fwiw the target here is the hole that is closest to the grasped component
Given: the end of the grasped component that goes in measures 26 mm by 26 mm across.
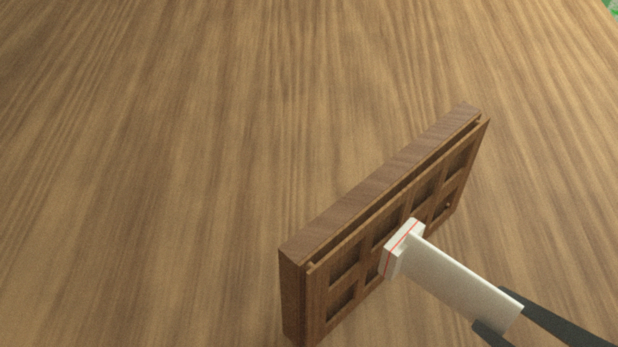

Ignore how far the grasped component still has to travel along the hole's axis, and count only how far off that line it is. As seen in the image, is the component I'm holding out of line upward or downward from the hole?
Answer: downward
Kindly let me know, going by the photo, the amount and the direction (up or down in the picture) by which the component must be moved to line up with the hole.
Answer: Up, 6.0 mm
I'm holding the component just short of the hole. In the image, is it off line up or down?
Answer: down
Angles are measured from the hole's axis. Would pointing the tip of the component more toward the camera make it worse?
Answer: Yes
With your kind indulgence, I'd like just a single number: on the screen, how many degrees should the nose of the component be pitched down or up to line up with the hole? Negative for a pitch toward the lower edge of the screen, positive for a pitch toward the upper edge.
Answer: +3°
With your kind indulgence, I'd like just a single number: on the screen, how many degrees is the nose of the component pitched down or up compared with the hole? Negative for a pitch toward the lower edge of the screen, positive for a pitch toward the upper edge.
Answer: -3°
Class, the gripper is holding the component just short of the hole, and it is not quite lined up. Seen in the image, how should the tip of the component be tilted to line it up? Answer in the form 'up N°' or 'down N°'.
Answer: up 3°
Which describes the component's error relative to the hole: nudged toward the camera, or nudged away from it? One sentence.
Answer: It's nudged toward the camera.
